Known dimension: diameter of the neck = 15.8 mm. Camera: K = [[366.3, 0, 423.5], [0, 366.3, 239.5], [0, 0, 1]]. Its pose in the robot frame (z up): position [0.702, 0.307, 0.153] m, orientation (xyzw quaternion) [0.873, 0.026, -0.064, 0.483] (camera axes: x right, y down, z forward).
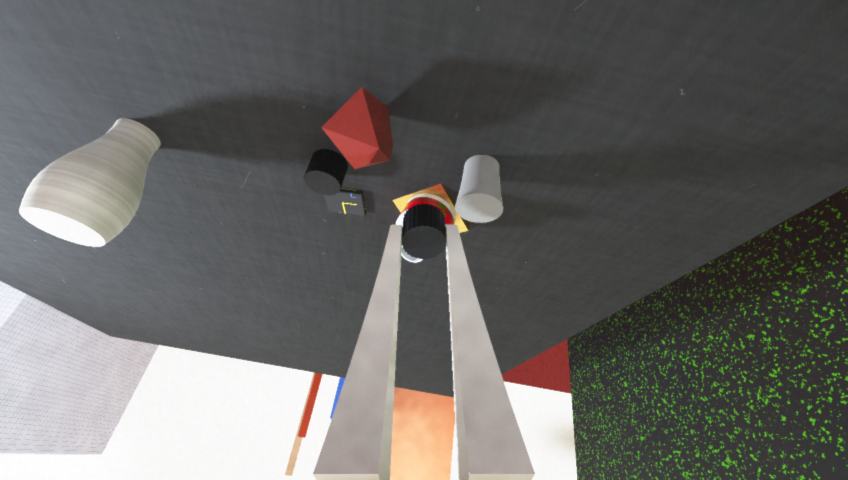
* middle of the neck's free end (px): [411, 253]
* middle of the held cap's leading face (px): [423, 220]
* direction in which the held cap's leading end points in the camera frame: [0.00, -0.66, 0.75]
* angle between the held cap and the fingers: 0°
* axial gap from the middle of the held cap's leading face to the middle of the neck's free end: 7.5 mm
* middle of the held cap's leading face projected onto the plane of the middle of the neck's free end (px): [428, 212]
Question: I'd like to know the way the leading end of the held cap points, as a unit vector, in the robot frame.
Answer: [-0.14, -0.28, -0.95]
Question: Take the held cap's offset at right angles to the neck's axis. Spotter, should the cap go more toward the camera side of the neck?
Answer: No
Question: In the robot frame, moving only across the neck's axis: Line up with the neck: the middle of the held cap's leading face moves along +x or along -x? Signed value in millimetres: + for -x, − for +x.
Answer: +9.6
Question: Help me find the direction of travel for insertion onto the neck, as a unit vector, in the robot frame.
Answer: [0.17, -0.26, -0.95]
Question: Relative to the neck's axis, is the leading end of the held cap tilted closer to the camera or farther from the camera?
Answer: farther
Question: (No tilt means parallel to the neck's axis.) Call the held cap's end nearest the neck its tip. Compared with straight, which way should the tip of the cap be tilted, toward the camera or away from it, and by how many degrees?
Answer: Toward the camera, 7°
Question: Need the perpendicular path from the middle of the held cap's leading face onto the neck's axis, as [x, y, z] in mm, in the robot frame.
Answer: [-9.6, -33.7, 7.5]
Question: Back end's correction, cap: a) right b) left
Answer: b
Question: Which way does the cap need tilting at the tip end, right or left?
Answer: Right
